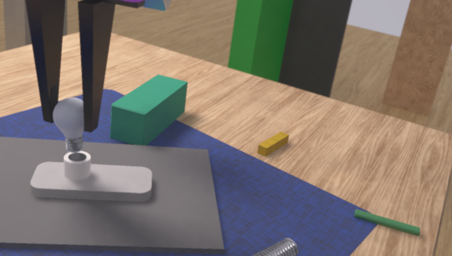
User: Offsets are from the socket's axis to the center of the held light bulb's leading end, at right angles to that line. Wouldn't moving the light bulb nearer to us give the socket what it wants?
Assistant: No

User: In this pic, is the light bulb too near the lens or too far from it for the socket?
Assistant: Too near

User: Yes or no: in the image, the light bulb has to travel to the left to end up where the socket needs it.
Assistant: No

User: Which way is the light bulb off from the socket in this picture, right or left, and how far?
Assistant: Left, 2 mm

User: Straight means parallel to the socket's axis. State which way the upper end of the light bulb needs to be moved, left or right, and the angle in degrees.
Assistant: Right, 5.3 degrees

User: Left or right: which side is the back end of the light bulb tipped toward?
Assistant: Left
